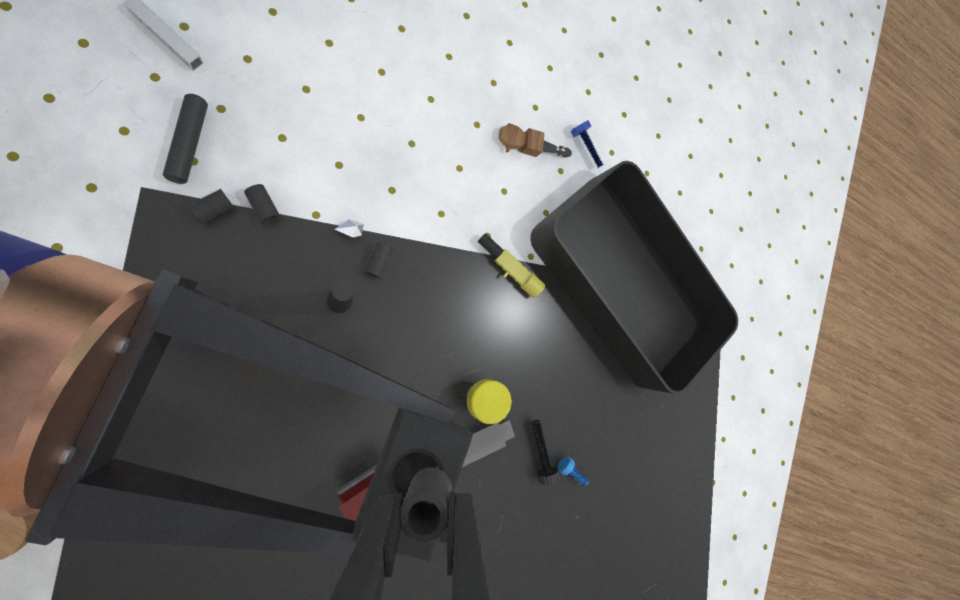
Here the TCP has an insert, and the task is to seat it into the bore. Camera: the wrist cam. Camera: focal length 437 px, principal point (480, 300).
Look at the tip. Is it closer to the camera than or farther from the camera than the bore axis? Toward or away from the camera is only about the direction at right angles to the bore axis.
farther
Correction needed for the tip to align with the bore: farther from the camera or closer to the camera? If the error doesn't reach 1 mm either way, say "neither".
closer
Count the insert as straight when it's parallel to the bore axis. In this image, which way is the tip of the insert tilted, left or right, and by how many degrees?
Right, 10 degrees
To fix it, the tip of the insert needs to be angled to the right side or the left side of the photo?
It needs to be angled to the left side.
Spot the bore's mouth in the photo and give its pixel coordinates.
(416, 477)
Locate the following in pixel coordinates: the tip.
(430, 489)
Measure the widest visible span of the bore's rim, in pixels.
50 px
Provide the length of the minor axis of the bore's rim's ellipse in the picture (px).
46 px
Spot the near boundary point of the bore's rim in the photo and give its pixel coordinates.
(409, 454)
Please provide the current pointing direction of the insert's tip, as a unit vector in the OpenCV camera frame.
[-0.03, 0.09, 1.00]
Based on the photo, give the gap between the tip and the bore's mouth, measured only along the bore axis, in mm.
7.2 mm
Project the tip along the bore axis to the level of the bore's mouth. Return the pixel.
(428, 482)
